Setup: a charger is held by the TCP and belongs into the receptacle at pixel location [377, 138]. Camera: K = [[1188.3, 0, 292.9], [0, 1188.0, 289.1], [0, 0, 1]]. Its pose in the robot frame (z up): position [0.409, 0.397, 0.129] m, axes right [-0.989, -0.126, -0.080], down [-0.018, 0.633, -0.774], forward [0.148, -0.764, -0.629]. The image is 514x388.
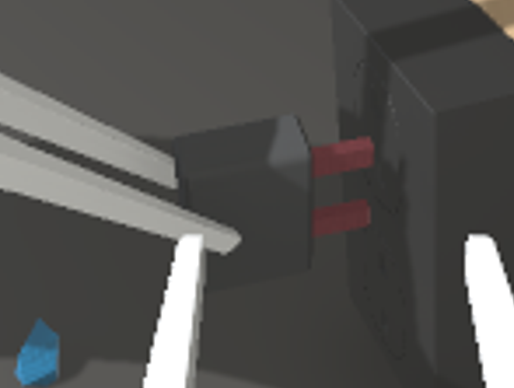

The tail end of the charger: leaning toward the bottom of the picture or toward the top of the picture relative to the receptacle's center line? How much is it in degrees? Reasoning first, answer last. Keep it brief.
Tip at [370, 182]
30 mm back along its center line: [256, 205]
If it were straight, that would be at [258, 210]
The difference has a component of 5.4 px toward the top of the picture
At about 4.0 px/mm, that's 5.4 / 4.0 = 1.4 mm
Its tail end leans asin(1.4 / 30) = 3° that way, so its tip points toward the bottom of the picture
Answer: Up, 3°

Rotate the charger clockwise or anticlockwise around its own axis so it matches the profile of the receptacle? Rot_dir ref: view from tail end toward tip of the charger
Anticlockwise

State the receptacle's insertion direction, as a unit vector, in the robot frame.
[-0.91, -0.42, 0.00]

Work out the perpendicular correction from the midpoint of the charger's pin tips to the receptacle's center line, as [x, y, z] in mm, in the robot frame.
[8.3, -17.8, -0.6]

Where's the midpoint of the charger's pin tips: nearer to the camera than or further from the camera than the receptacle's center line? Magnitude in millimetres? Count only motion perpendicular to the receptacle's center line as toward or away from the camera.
Can't tell exactly from this view: somewhere between 26.0 mm nearer and 12.0 mm nearer. A closer look or another angle would help.

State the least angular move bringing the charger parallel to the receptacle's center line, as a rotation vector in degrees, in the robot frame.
[0, 1, 3]

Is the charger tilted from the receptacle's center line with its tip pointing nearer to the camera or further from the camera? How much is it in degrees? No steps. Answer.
Nearer, 2°

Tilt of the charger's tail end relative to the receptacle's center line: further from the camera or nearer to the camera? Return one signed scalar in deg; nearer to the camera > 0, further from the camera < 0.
-2

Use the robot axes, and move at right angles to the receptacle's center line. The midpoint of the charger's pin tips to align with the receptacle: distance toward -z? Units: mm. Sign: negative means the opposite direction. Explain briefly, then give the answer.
Move toward the bottom of the picture ≈ -10.6 mm, along [-0.24, 0.51, -0.82]
Move further from the camera ≈ 16.5 mm, along [0.35, -0.75, -0.57]
z: -10.6 × -0.82 + 16.5 × -0.57 = -0.7 mm
Answer: 0.7

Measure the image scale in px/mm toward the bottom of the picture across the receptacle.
3.7

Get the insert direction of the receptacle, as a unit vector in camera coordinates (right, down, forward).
[0.95, -0.25, 0.19]

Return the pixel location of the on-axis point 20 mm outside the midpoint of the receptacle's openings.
[306, 155]

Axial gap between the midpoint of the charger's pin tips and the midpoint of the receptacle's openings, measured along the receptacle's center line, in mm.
9.3 mm

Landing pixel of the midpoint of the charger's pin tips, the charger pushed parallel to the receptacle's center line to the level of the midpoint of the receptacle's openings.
[404, 173]

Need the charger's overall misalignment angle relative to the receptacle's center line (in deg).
3°
